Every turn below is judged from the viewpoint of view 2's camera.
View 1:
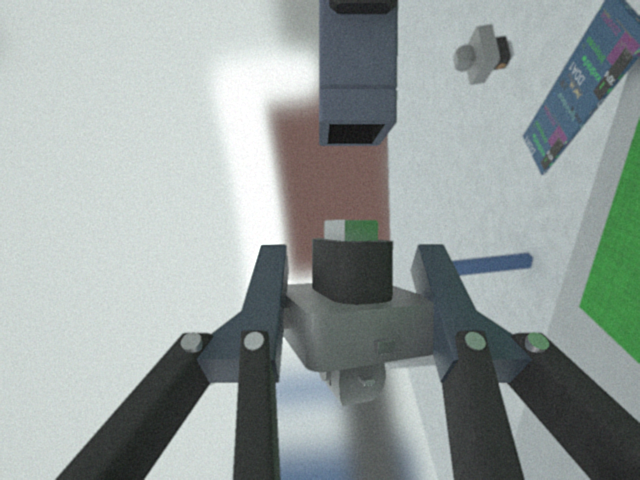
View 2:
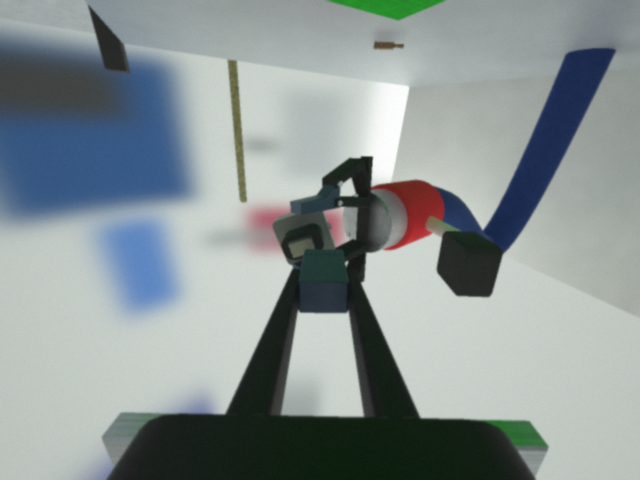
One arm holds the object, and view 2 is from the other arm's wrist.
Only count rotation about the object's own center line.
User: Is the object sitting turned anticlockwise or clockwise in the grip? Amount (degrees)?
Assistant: 19.3° anticlockwise
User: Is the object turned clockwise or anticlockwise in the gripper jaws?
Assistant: Anticlockwise
